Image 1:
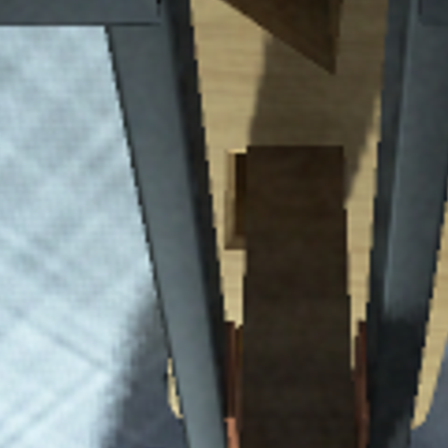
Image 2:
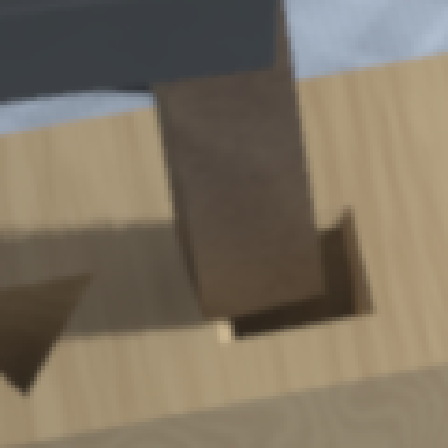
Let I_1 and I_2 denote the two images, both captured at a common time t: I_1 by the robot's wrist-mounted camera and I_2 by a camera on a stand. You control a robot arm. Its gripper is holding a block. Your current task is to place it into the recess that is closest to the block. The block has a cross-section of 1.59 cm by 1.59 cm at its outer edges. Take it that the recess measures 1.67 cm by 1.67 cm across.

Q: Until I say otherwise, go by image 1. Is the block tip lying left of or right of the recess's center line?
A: Right
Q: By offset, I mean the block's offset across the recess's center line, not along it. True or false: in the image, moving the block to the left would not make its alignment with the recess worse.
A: True
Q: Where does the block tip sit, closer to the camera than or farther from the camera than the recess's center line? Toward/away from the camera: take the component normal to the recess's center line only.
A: Closer
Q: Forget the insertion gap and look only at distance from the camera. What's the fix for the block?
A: Move it away from the camera.
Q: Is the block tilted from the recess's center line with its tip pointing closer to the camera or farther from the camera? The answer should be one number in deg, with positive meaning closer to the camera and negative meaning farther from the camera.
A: 0
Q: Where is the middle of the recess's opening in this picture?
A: (282, 205)
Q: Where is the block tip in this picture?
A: (295, 186)
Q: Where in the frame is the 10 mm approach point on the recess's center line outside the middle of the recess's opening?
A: (284, 244)
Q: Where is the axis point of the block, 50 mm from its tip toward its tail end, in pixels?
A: (298, 408)
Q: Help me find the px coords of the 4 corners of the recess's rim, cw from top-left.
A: (235, 159), (335, 165), (325, 247), (233, 242)
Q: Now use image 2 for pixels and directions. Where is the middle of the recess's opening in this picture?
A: (286, 273)
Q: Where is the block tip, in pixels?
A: (251, 266)
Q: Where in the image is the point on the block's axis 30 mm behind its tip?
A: (226, 104)
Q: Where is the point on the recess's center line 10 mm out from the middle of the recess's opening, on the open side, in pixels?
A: (277, 219)
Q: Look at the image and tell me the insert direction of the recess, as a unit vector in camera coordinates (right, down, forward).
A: [0.05, 0.70, 0.71]
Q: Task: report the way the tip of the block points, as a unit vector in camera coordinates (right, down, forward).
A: [0.04, 0.69, 0.73]
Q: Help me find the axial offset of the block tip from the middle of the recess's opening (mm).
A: 0.3 mm
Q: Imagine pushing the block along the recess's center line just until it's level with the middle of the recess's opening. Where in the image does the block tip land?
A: (251, 268)
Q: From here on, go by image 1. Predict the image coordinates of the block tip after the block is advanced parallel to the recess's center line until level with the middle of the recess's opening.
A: (295, 184)
